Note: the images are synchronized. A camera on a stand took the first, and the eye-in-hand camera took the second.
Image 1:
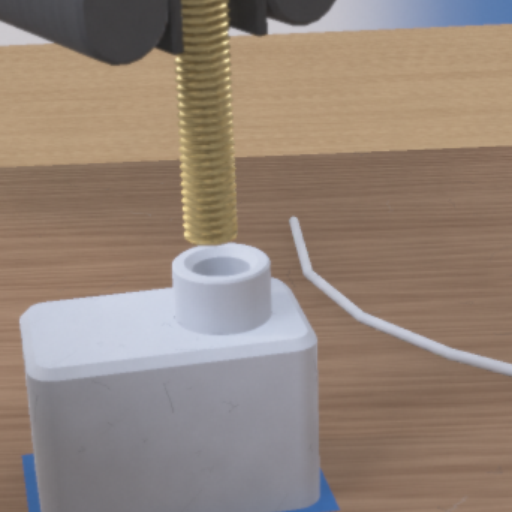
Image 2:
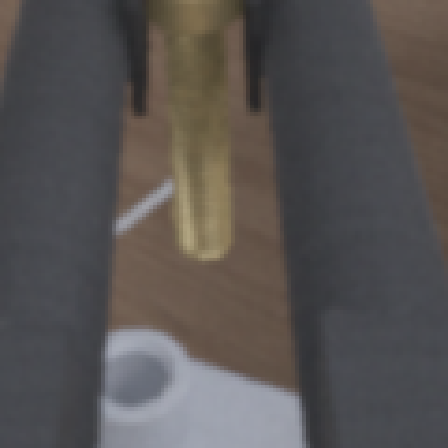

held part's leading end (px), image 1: [211, 236]
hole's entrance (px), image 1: [220, 261]
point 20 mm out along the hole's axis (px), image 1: [215, 140]
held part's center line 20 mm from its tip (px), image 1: [204, 104]
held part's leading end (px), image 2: [203, 241]
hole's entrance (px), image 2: [132, 371]
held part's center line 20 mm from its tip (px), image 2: [199, 126]
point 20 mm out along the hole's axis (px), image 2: [122, 261]
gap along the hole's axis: 11.0 mm
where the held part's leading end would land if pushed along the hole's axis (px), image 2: [205, 298]
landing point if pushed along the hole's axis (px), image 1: [214, 305]
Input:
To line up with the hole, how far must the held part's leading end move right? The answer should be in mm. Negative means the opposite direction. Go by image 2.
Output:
-10.8
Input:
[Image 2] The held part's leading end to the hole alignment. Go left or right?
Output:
left
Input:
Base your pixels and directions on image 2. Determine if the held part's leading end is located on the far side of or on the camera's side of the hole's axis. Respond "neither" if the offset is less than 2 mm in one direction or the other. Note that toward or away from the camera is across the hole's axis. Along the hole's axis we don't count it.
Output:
far side
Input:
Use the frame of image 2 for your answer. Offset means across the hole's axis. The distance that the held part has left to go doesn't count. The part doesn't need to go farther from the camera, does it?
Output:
No, it doesn't.
